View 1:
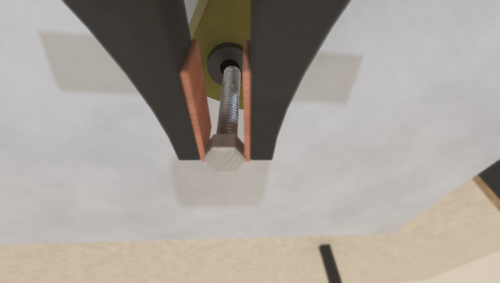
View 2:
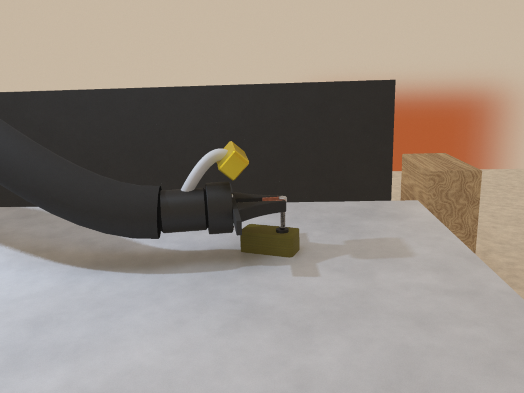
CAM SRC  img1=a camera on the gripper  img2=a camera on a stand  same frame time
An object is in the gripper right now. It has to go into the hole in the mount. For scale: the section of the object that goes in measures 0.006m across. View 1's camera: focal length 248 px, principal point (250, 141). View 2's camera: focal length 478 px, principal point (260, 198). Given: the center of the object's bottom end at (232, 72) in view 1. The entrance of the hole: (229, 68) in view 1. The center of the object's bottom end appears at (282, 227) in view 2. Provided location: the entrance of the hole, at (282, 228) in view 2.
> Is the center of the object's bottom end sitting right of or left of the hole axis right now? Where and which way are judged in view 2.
right

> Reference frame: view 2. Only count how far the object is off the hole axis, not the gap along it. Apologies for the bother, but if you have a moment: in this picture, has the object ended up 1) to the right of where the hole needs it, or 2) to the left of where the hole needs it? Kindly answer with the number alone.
1

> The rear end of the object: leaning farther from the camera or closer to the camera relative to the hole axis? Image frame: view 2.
closer

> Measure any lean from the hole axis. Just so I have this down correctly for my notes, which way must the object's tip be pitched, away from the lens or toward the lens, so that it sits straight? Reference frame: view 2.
Toward

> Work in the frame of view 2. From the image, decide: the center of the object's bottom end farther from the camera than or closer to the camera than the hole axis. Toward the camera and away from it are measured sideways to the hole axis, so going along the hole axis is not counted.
farther

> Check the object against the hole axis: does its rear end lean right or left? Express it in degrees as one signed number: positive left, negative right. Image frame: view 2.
-0.9

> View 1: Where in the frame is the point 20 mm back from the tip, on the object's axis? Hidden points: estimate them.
(229, 109)

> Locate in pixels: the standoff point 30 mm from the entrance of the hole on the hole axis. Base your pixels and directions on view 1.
(235, 126)

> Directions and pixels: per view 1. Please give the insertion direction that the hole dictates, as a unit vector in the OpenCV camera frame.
[-0.11, -0.73, 0.67]

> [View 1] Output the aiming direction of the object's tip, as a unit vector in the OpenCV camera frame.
[0.00, -0.74, 0.68]

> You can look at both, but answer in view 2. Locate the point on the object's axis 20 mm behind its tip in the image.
(282, 212)

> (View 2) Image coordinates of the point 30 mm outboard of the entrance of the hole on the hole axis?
(281, 205)

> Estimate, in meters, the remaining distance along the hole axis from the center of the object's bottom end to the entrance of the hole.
0.001 m

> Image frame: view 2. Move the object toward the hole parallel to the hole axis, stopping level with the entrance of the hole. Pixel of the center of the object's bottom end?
(282, 228)

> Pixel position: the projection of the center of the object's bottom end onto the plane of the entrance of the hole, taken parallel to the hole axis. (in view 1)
(232, 70)
